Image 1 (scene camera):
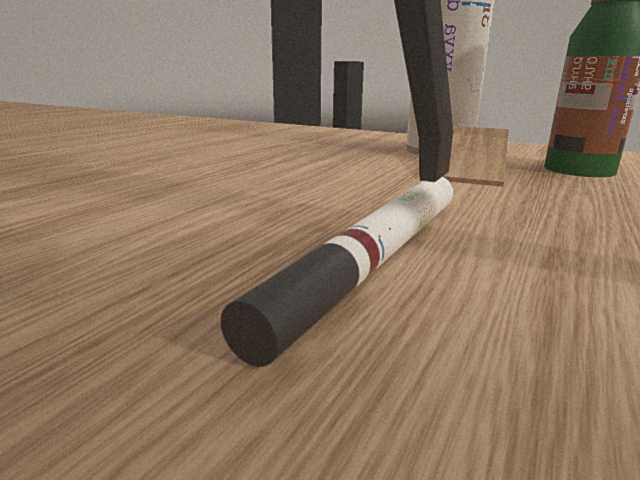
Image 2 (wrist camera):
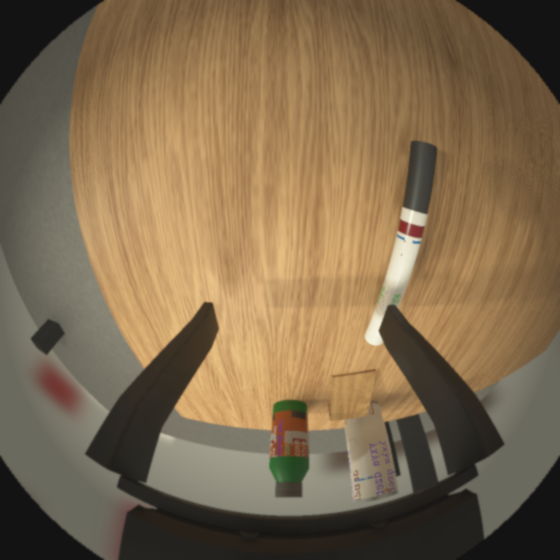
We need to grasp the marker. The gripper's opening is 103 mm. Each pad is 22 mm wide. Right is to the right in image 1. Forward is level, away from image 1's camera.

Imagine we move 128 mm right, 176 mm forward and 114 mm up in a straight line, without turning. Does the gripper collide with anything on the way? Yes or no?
No
